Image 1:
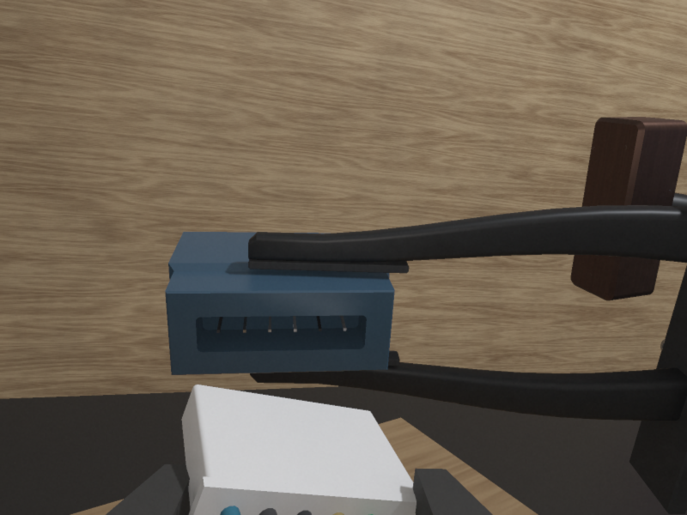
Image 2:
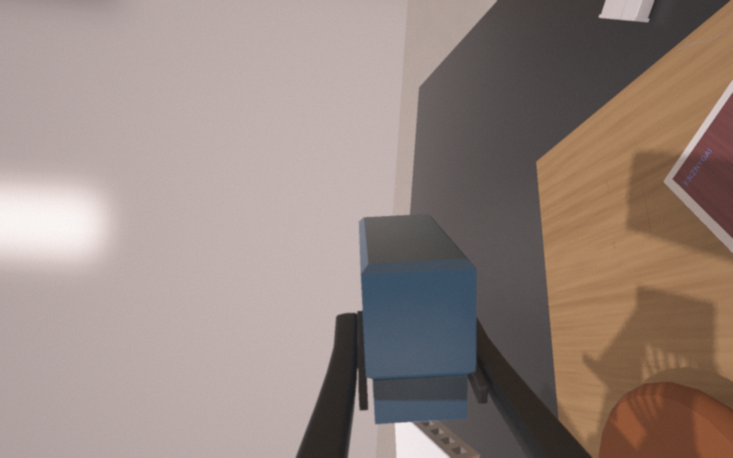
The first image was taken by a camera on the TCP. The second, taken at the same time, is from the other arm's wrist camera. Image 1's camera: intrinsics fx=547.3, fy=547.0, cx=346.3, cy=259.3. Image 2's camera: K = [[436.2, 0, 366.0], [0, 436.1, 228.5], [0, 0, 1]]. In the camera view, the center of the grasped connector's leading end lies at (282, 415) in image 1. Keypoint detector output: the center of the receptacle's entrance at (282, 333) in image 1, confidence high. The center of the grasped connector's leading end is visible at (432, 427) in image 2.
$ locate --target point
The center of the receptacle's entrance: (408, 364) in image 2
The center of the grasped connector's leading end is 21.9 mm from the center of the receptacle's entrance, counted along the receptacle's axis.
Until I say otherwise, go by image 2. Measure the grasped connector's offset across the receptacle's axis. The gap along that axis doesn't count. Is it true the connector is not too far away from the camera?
No

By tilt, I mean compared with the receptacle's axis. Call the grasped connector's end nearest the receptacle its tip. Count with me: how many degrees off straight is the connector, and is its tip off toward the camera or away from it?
11.7 degrees, away from the camera.

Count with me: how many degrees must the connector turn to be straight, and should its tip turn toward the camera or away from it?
11.7 degrees, toward the camera.

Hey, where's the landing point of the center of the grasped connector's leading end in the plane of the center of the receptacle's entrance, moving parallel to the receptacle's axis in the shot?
(430, 362)

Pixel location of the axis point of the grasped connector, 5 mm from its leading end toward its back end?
(432, 443)

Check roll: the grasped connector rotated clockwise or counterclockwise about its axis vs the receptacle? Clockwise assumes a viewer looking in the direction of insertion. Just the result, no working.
clockwise

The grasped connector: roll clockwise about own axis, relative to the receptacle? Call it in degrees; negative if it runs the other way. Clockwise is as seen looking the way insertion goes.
19.8

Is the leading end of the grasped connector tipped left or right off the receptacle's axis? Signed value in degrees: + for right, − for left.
-1.4

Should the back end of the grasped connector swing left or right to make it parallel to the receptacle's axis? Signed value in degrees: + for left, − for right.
1.4

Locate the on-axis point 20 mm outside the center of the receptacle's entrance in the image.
(409, 423)

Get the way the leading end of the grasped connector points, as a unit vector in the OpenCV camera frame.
[-0.05, -1.00, -0.02]

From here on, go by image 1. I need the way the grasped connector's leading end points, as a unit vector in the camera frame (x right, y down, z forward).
[-0.32, -0.35, 0.88]

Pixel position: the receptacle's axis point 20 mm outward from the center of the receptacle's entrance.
(284, 381)

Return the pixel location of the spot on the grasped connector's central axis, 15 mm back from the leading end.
(300, 465)

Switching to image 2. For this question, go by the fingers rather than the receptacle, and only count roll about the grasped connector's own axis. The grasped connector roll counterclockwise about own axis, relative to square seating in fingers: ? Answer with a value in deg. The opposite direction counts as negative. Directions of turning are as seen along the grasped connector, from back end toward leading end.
-19.4

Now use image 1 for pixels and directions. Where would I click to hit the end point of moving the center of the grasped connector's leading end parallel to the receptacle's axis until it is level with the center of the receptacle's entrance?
(281, 358)

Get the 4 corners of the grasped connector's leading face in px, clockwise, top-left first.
(194, 383), (371, 410), (357, 442), (180, 421)
